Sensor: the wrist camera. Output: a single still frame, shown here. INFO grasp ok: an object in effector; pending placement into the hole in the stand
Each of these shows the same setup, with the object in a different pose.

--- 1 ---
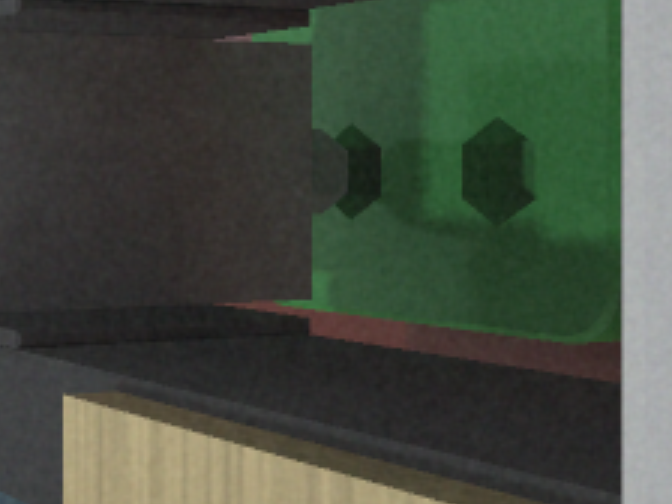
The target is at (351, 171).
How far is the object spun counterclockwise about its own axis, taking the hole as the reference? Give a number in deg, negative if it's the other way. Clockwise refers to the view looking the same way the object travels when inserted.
0
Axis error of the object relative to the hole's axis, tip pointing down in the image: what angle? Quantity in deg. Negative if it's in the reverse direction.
0
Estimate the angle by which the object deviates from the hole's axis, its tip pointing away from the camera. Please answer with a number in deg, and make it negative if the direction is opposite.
0

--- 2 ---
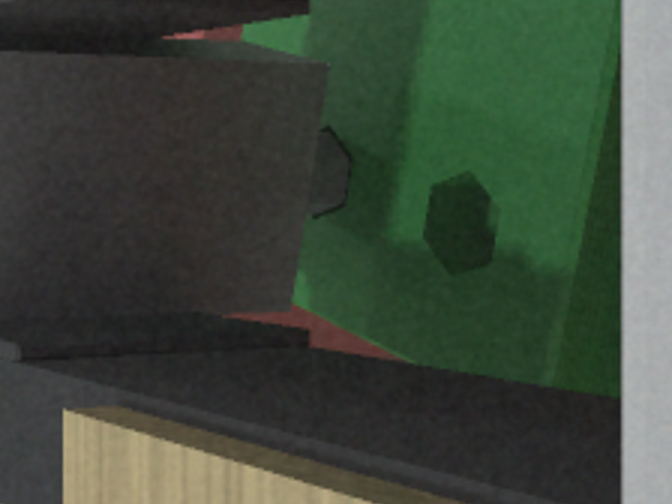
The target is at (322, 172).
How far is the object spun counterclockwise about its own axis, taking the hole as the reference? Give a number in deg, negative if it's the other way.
0
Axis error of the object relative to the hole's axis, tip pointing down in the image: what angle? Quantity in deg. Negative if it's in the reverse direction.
0
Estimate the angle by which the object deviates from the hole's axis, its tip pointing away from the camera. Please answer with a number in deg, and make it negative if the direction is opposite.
0

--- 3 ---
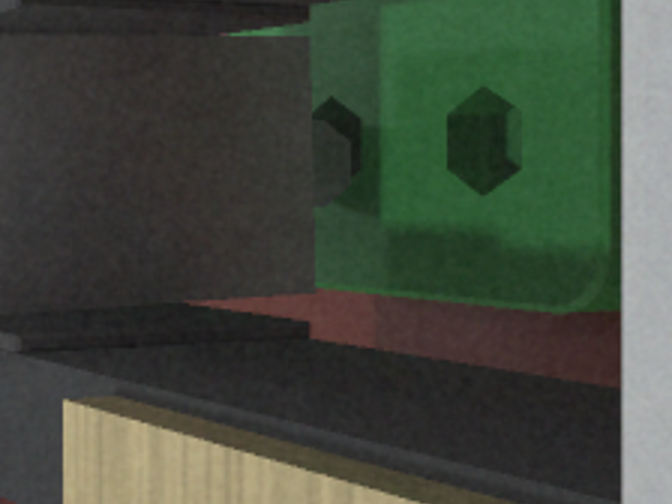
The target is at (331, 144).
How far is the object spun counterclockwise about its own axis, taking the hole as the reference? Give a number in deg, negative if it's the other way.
0
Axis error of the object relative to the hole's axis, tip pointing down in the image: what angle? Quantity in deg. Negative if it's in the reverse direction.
-2
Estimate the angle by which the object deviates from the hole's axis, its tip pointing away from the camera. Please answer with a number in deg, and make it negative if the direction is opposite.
-4

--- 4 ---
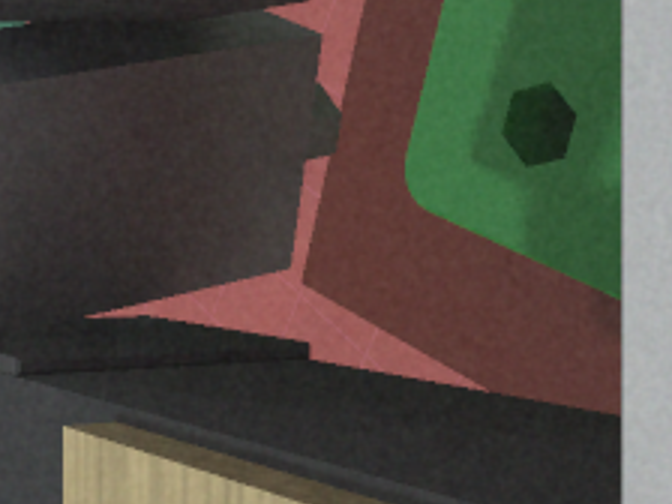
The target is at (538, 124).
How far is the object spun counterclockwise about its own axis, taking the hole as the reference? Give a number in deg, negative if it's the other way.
-2
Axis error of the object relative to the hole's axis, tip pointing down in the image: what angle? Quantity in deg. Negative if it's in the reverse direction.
-7
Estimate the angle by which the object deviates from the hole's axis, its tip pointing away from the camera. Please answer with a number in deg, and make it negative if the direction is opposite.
-3

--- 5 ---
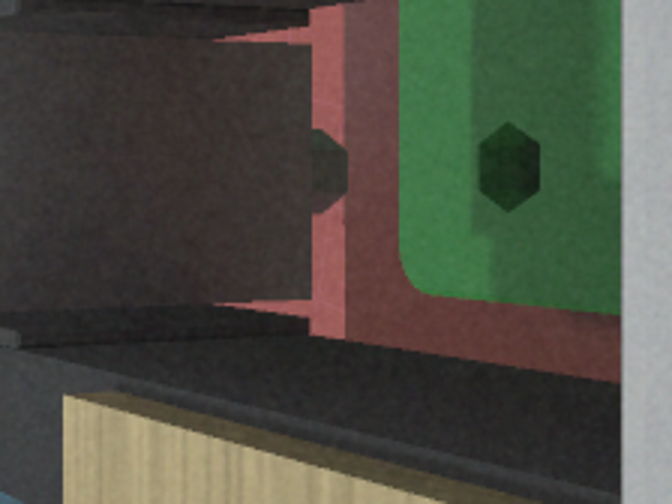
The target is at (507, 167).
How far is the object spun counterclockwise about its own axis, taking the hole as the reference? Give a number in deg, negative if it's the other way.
0
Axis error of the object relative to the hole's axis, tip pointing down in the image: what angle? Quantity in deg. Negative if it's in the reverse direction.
0
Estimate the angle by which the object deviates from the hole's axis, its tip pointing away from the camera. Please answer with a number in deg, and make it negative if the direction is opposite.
0

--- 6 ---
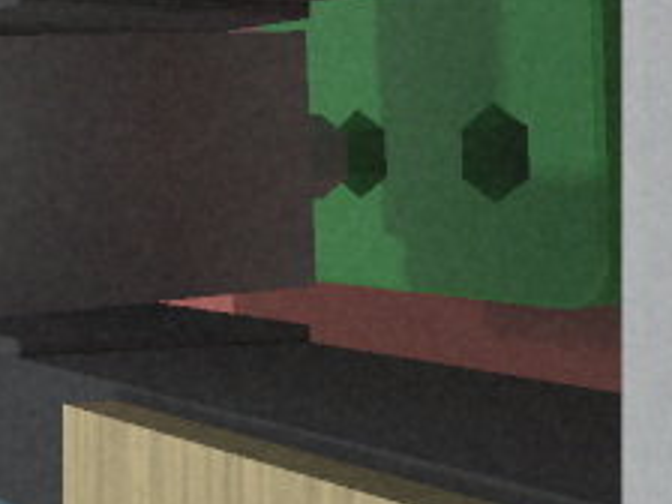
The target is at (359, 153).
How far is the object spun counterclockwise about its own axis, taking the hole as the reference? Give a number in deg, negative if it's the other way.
0
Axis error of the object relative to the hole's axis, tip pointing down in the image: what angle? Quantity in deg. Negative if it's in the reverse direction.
0
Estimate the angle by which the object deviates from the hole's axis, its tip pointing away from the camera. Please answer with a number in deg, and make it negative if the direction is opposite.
0
